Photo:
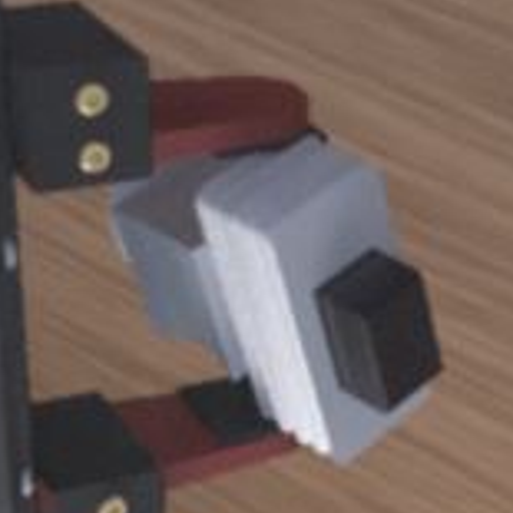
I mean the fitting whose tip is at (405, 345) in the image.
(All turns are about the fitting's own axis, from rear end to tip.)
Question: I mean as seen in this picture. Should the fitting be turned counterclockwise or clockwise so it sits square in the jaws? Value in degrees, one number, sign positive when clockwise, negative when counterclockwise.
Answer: 18

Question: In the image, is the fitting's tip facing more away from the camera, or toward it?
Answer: Toward
